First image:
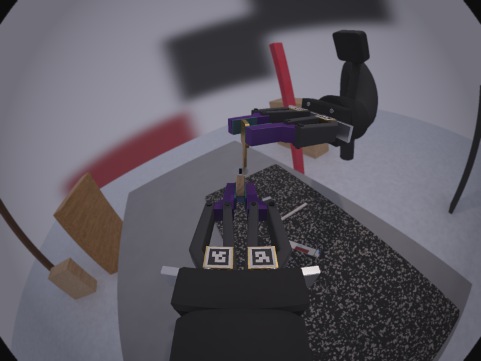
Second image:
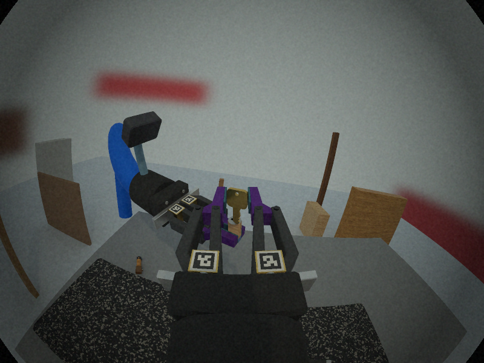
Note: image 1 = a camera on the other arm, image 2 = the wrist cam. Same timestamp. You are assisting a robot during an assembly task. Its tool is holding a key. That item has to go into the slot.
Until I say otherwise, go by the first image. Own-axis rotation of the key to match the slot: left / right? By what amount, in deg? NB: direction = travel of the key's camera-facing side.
Hard to tell from this view: probably between 27 deg left and 5 deg right. I'd look again from closer, or from another side.
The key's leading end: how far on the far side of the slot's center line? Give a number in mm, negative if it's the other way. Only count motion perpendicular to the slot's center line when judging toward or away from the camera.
+5.2
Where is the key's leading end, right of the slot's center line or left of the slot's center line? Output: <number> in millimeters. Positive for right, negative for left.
+3.5
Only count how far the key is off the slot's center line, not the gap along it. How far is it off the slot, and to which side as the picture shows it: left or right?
3.5 mm to the right
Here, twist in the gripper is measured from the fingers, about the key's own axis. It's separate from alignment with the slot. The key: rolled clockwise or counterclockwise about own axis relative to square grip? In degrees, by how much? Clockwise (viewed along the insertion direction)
Hard to tell from this view: somewhere between 23 deg clockwise and 9 deg counterclockwise. I'd look again from closer, or from another side.
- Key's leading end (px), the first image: (244, 167)
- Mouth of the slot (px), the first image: (240, 171)
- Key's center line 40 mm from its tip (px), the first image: (245, 126)
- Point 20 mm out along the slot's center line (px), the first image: (240, 151)
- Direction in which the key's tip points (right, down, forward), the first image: [0.00, 0.83, 0.55]
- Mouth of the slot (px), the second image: (234, 220)
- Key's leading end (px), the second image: (237, 223)
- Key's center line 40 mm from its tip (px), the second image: (237, 193)
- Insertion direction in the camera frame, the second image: [-0.02, 0.87, 0.49]
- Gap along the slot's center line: 0.6 mm
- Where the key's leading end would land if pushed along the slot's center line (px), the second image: (237, 223)
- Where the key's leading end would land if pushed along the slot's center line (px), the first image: (244, 168)
